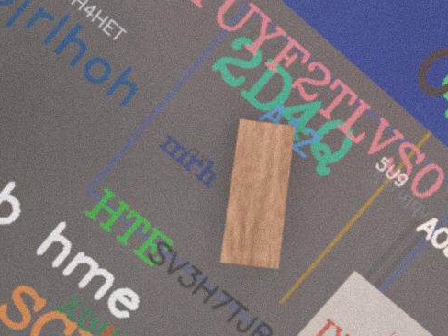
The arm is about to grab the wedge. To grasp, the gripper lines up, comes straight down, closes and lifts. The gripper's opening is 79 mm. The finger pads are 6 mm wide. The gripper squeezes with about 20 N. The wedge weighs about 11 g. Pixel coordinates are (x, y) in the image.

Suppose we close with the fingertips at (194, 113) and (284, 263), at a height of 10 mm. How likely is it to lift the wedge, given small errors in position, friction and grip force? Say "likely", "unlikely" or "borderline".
borderline
